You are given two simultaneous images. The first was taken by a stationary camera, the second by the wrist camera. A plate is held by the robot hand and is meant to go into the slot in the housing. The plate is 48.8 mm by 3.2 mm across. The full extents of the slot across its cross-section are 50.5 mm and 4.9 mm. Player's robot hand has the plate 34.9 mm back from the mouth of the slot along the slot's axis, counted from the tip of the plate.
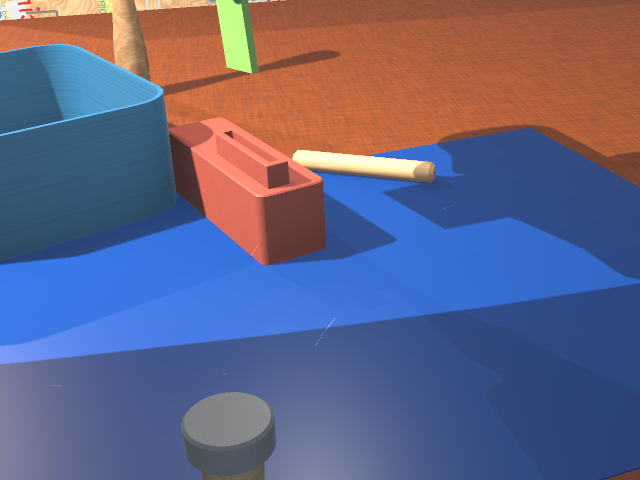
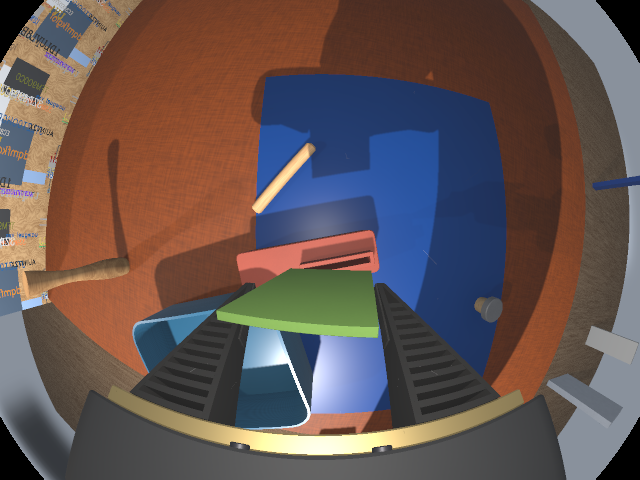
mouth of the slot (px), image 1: [249, 145]
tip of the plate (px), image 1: [242, 70]
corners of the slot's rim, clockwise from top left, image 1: [223, 132], [232, 130], [279, 160], [269, 162]
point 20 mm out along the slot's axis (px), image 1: [246, 105]
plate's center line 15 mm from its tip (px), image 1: [236, 37]
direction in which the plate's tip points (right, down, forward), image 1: [0.13, 0.95, 0.29]
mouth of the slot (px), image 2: [337, 265]
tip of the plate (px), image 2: [329, 272]
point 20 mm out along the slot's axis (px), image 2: [339, 269]
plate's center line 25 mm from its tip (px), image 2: [322, 282]
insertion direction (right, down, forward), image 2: [0.01, -0.03, 1.00]
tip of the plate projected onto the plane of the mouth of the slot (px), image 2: [328, 264]
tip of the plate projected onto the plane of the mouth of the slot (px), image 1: [247, 140]
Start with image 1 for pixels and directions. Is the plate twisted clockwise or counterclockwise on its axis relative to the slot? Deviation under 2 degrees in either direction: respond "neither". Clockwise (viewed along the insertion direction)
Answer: clockwise
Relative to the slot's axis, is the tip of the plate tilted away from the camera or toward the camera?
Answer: toward
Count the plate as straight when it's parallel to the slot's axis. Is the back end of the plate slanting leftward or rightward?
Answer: It slants leftward.
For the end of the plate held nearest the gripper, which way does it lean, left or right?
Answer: left
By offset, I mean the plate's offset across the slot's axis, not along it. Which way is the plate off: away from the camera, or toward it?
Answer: away
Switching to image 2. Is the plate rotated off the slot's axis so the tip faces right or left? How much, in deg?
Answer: 11 degrees right
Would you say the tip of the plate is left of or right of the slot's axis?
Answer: left
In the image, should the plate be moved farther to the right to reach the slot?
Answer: Yes
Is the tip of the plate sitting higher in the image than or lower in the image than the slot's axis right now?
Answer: higher
